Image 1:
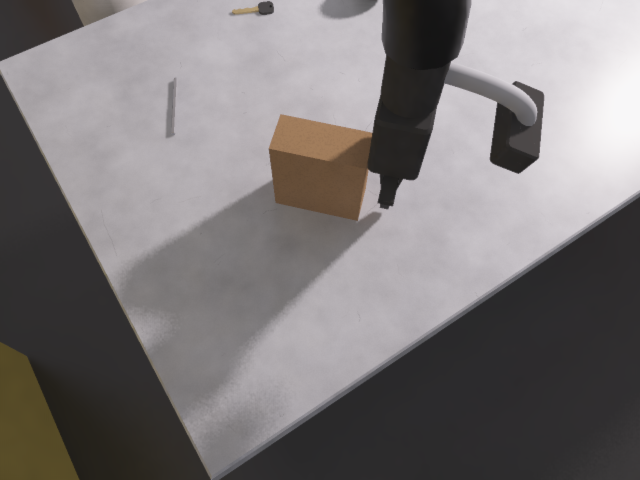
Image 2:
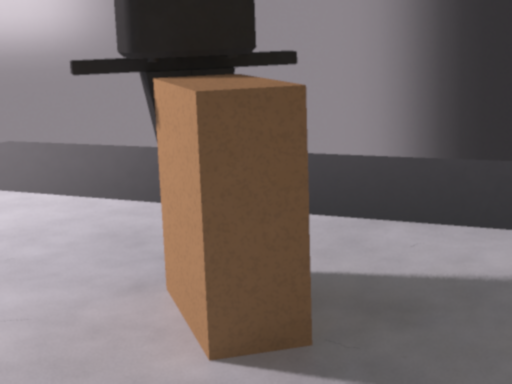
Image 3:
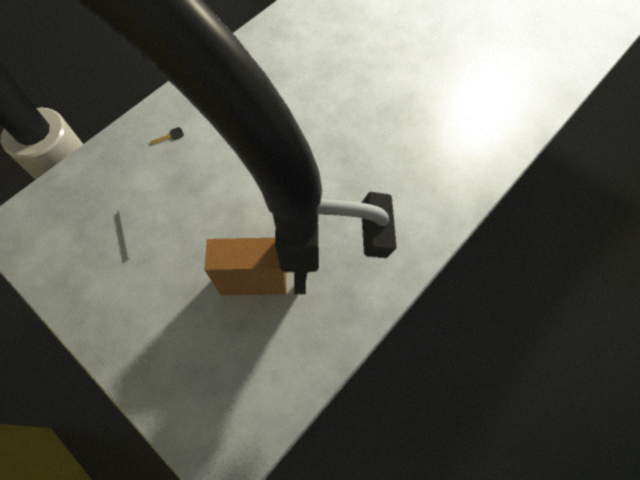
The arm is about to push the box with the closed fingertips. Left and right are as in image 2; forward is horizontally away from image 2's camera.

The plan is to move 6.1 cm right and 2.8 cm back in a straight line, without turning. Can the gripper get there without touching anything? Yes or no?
No
